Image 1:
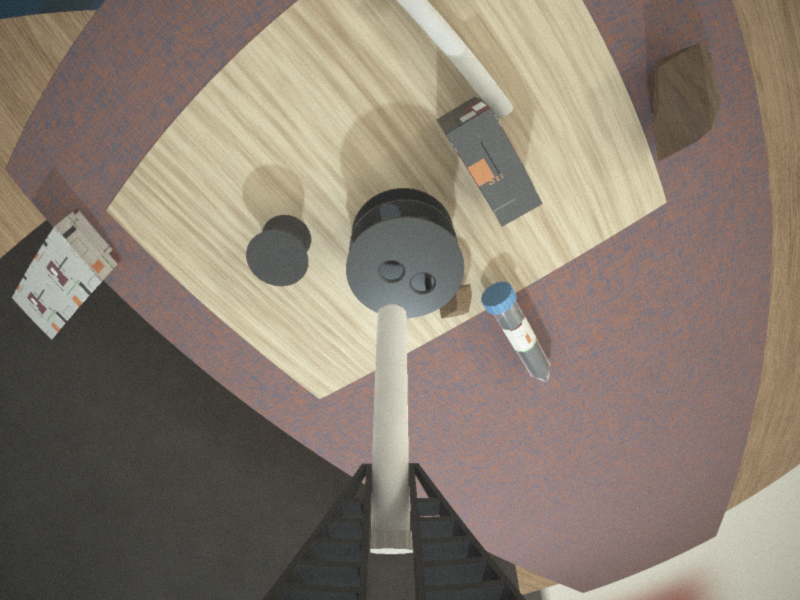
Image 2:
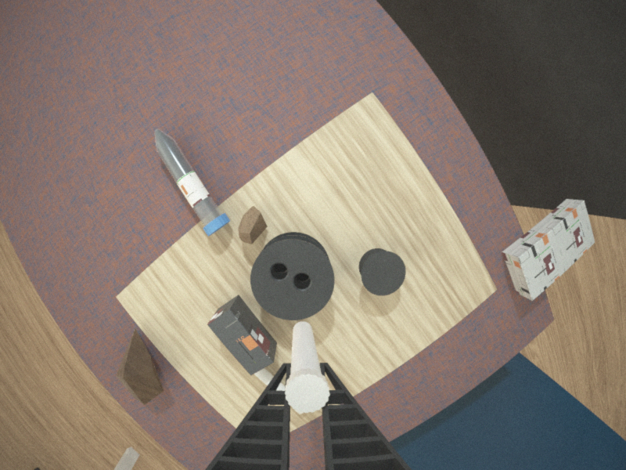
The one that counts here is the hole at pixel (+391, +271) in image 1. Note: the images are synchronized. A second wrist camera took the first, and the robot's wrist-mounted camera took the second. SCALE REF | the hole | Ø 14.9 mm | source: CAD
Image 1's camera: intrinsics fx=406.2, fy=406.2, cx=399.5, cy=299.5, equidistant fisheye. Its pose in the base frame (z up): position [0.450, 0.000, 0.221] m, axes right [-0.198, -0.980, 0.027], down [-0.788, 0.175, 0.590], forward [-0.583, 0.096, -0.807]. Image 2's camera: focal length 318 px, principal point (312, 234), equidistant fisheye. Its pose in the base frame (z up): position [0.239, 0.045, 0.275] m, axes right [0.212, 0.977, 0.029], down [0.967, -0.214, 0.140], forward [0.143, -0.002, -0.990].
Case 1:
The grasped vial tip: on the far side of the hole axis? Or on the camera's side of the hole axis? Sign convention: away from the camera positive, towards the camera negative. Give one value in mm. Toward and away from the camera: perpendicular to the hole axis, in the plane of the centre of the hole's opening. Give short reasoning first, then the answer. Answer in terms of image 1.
Image 1: tip at (391, 312), hole at (391, 271)
Image 2: tip at (302, 330), hole at (302, 281)
Let g be the gap along the axis, d the offset away from image 1's camera, and s the offset to the right in image 1
s ≈ -0.2 mm
In image 1 it looks 19.4 mm out along the axis: 0.53 g + 0.85 d = 19.4
In image 2 it looks 34.6 mm out along the axis: 0.28 g - 0.96 d + 0.04 s = 34.6
Solving: g = 64.3 mm, d = -17.3 mm
=> -17.3
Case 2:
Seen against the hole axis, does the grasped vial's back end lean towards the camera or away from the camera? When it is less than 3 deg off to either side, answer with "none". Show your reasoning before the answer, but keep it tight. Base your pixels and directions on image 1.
Tip at (391, 312)
50 mm back along its center line: (390, 407)
If it were straight, that would be at (393, 393)
The difference has a component of 16.5 px away from the camera
At about 1.62 px/mm, that's 16.5 / 1.62 = 10.2 mm
Its back end leans asin(10.2 / 50) = 12° that way, so its tip points towards the camera
=> Away
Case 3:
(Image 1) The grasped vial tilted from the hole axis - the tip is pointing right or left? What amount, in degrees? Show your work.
Tip at (391, 312)
50 mm back along its center line: (390, 407)
If it were straight, that would be at (393, 393)
The difference has a component of 3.0 px left
At about 2.56 px/mm, that's 3.0 / 2.56 = 1.2 mm
Its back end leans asin(1.2 / 50) = 1° that way, so its tip points right
=> Right, 1 deg
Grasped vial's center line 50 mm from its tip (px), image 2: (304, 350)
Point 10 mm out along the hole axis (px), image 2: (302, 285)
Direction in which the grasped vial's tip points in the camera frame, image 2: [-0.05, 0.07, 1.00]
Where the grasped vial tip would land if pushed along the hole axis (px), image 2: (302, 300)
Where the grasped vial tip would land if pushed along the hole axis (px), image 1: (390, 247)
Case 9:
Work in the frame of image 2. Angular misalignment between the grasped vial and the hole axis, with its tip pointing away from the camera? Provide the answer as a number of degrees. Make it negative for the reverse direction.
+12
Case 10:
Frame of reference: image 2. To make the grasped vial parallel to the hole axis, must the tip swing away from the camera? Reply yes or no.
No
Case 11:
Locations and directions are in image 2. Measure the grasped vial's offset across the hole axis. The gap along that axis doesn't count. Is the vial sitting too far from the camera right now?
Yes
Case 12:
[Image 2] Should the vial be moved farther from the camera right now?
No
